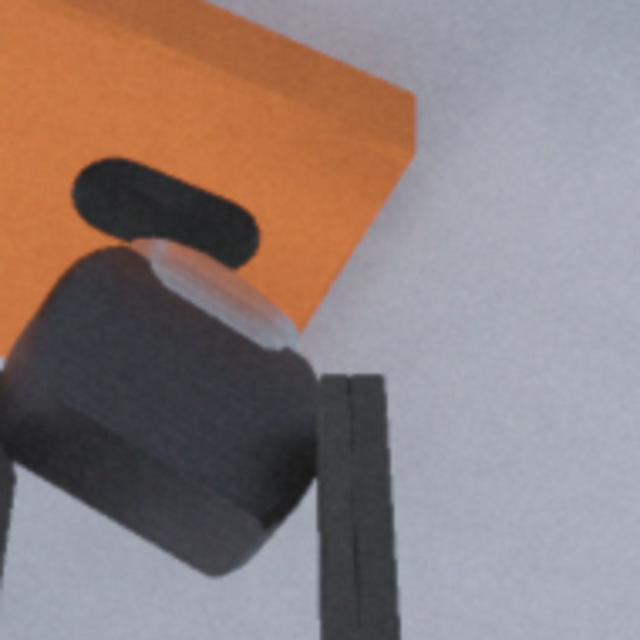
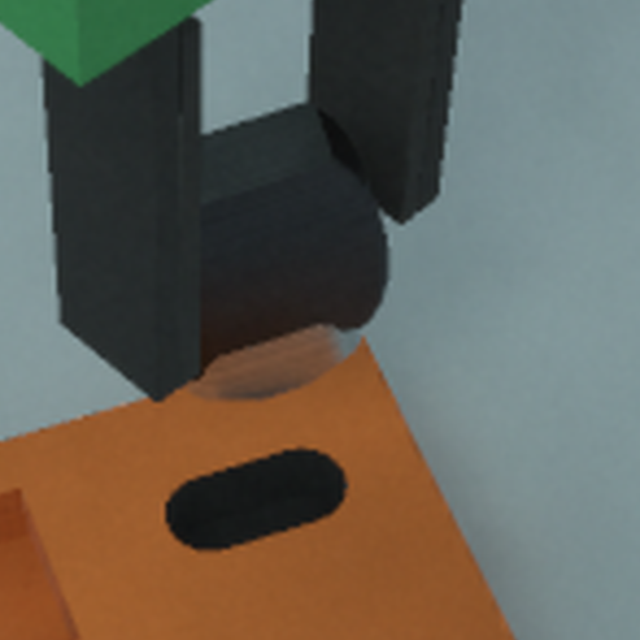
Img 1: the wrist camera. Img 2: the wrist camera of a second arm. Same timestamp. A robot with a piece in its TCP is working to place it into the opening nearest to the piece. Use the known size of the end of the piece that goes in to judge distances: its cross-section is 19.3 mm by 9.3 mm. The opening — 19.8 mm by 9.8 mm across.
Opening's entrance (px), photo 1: [166, 217]
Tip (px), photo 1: [216, 282]
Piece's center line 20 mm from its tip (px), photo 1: [167, 404]
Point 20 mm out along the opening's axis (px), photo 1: [145, 346]
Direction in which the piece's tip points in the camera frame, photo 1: [0.16, -0.58, 0.80]
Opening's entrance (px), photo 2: [256, 499]
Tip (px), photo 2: [279, 378]
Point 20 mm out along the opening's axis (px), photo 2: [251, 380]
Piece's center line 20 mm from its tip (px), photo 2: [239, 251]
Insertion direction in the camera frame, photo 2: [-0.03, 0.47, 0.88]
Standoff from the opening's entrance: 12.9 mm
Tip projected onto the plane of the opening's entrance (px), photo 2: [281, 454]
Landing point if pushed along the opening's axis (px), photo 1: [226, 201]

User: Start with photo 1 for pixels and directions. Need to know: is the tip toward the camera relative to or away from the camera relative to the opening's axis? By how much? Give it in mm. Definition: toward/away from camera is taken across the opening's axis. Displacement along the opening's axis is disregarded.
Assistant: 3.0 mm toward

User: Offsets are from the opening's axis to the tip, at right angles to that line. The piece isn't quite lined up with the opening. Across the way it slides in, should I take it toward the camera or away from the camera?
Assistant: away

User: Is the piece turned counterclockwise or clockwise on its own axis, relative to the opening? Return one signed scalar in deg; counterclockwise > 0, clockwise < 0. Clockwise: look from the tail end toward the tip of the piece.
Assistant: -6

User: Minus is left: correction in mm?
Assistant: -5.7 mm

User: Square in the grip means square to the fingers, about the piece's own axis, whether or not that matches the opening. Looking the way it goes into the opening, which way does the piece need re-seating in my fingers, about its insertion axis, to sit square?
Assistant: Counterclockwise

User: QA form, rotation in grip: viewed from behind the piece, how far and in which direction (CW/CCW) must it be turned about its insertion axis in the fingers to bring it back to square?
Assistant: 31° CCW

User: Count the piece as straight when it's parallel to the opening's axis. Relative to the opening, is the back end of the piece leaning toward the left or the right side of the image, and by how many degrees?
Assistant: Toward the left side, 8 degrees

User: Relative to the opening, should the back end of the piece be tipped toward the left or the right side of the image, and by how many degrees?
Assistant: Toward the right side, 8 degrees

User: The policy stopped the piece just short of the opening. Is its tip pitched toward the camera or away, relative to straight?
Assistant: Its tip is pitched away from the camera.

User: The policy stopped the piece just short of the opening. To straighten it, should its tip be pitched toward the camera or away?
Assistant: Its tip should be pitched toward the camera.

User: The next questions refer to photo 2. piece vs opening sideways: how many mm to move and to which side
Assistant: 2.9 mm, left
